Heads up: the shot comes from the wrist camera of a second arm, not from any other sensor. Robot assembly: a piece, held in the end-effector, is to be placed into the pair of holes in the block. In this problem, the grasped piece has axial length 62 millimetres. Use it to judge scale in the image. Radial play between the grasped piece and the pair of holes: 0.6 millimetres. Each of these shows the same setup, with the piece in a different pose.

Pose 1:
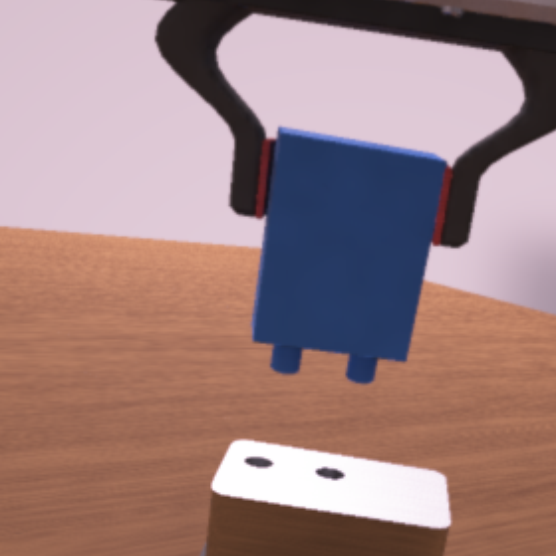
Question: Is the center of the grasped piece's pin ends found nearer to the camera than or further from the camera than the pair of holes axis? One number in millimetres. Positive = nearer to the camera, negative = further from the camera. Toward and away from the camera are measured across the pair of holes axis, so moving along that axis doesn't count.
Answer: 3.8
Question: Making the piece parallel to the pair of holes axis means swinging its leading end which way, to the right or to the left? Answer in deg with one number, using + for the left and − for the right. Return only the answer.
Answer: -1
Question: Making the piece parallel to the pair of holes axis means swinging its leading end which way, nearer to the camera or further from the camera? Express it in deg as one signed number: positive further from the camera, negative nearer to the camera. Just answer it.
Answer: -2

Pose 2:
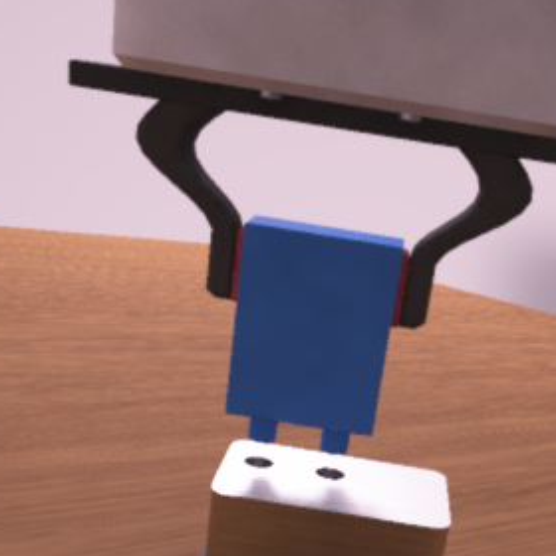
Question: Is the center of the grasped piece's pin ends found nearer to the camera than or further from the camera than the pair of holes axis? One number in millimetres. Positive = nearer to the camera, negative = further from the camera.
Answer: 0.0
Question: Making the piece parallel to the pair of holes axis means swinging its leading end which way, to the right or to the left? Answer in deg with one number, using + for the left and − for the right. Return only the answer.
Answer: 0
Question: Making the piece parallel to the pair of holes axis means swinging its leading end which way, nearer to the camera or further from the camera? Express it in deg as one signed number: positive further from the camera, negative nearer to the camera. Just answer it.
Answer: 0

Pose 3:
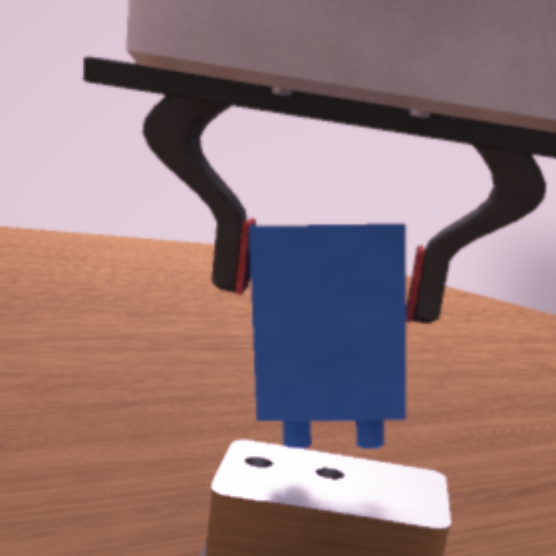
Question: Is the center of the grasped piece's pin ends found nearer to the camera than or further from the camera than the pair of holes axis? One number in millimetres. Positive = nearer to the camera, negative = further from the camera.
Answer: 2.0
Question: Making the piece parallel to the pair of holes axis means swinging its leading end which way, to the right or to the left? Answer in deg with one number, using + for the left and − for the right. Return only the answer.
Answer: 10
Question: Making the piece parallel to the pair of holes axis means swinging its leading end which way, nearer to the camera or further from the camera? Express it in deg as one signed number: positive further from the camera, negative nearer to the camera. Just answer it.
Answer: 8

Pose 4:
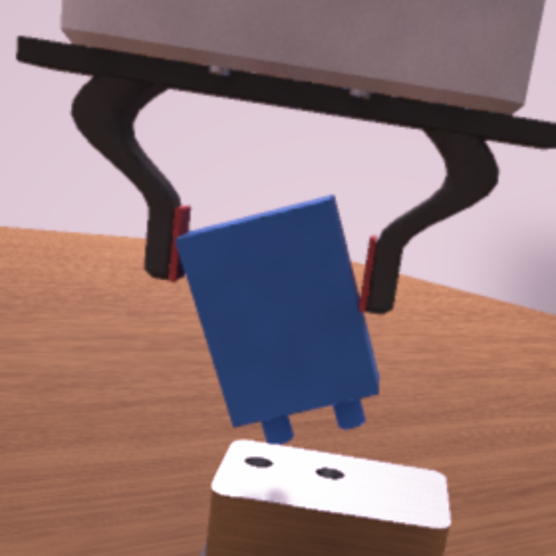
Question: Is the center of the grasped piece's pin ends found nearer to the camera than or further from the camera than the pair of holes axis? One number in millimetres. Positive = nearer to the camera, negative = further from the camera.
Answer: 3.3
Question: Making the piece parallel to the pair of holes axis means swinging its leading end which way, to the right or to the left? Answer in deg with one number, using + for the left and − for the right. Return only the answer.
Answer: 23
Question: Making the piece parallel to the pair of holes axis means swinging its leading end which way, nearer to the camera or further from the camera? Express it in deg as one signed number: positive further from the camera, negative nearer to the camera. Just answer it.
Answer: 2

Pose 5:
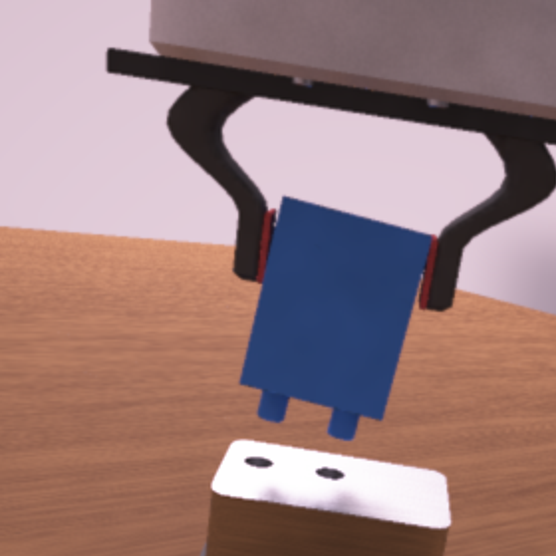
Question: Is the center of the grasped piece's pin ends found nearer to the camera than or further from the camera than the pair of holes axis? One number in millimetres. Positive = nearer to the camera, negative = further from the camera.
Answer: -3.3
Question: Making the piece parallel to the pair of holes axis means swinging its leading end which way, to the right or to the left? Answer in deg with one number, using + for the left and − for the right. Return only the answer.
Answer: -6
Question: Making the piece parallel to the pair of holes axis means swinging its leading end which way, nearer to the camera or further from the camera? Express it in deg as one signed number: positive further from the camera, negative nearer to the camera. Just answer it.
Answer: 8

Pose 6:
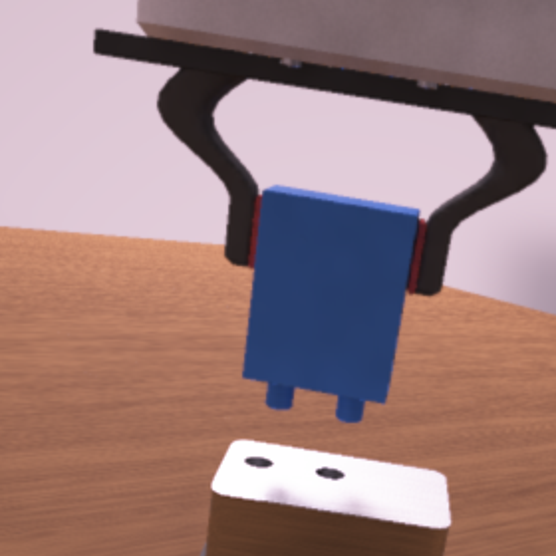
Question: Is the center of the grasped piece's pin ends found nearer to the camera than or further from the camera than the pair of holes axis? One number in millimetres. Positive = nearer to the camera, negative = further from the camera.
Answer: -8.5
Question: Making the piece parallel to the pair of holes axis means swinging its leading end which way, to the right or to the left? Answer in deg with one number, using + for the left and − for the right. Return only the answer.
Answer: 0
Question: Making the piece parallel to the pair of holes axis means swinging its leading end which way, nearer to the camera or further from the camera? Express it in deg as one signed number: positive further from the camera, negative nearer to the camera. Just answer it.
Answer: 0
